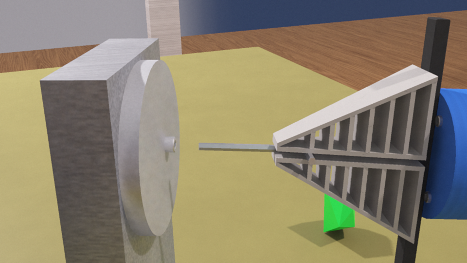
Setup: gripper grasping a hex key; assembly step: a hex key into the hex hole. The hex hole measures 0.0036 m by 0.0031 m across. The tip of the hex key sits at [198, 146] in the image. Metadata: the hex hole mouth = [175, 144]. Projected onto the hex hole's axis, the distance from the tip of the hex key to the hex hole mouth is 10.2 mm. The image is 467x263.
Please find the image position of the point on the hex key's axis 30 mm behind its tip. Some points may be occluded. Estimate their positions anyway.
[268, 148]

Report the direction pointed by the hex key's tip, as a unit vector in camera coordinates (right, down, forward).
[-1.00, -0.03, -0.07]

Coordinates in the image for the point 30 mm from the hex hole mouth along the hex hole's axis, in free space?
[244, 145]

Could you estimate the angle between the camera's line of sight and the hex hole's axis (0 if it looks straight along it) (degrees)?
78 deg

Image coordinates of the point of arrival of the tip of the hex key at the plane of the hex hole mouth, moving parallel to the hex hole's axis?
[175, 146]

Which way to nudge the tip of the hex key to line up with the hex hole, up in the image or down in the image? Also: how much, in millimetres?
up, 0.7 mm

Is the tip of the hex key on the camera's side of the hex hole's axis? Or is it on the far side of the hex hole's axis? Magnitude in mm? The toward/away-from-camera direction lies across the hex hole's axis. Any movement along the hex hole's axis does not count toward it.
far side, 0.2 mm

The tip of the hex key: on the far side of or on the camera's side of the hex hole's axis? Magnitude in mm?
far side, 0.2 mm

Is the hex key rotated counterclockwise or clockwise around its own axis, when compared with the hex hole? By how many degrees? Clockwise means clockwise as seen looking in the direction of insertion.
Can't tell exactly from this view: somewhere between 34 deg clockwise and 26 deg counterclockwise. I'd look again from closer, or from another side.

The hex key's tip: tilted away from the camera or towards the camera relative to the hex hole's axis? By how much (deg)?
towards, 10 deg

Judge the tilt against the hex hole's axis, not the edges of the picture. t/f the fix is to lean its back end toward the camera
true

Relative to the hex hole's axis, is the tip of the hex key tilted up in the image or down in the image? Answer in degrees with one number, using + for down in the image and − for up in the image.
-1

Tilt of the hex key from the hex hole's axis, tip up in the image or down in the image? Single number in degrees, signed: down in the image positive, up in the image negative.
-1

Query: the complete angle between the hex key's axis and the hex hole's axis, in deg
10 deg
